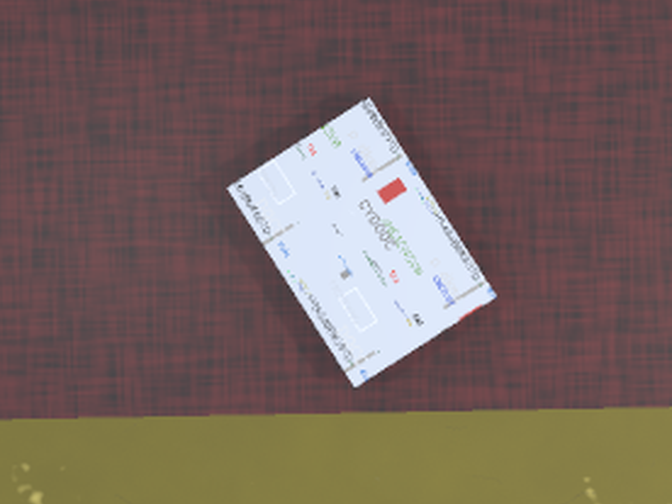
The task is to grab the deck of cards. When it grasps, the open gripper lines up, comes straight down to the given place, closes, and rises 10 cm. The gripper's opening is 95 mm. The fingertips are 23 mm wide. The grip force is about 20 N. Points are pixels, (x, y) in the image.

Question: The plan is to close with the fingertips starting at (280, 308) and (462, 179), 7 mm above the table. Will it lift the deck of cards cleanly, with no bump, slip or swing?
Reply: Yes.
